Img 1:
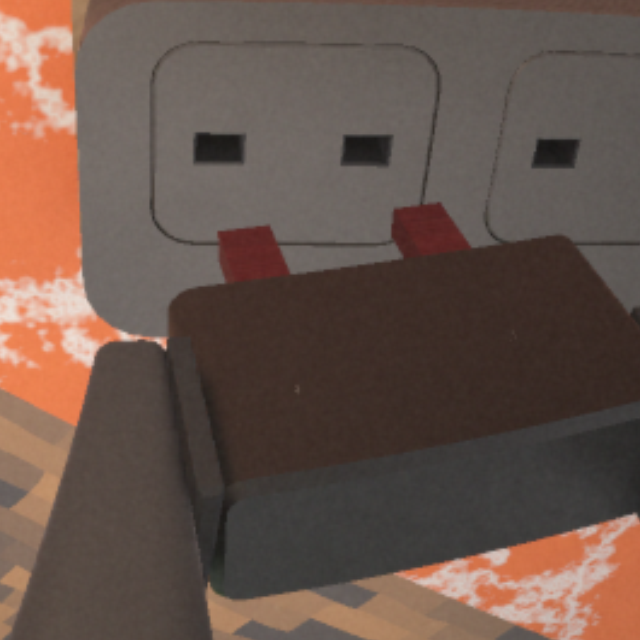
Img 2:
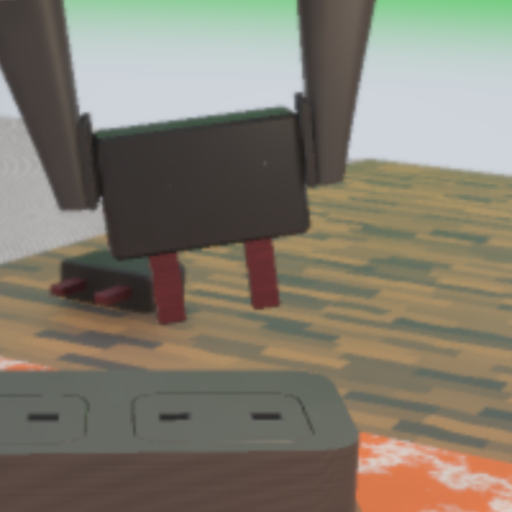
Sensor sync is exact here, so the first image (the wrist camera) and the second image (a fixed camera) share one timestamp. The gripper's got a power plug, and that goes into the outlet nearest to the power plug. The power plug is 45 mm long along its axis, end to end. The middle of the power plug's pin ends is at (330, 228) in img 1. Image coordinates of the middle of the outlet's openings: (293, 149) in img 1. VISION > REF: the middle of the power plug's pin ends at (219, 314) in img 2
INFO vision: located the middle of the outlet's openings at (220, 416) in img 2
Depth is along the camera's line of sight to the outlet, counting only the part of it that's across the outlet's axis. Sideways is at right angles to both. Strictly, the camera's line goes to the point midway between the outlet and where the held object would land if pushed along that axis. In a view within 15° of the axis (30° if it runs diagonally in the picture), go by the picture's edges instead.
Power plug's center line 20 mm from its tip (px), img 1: (383, 332)
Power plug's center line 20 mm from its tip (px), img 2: (208, 230)
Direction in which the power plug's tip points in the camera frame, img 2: [0.10, 0.95, 0.28]
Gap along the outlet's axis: 26.4 mm
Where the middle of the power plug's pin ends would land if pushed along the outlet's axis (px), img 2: (216, 421)
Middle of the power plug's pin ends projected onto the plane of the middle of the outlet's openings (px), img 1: (304, 128)
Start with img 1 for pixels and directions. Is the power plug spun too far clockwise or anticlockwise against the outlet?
anticlockwise
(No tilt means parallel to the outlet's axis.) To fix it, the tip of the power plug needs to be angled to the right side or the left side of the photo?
It needs to be angled to the right side.
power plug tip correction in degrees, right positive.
8
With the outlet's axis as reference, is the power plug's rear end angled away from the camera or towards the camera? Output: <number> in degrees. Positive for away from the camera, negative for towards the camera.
3
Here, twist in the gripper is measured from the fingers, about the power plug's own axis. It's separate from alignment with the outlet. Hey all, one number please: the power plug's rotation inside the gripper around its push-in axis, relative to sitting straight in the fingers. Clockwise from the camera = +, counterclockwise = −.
-6°
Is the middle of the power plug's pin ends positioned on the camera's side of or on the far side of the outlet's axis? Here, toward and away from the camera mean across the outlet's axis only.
Camera's side
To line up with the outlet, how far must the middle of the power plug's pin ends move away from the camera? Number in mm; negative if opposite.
2.9
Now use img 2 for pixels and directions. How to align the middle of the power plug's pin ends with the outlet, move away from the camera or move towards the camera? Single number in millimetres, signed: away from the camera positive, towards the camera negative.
3.6
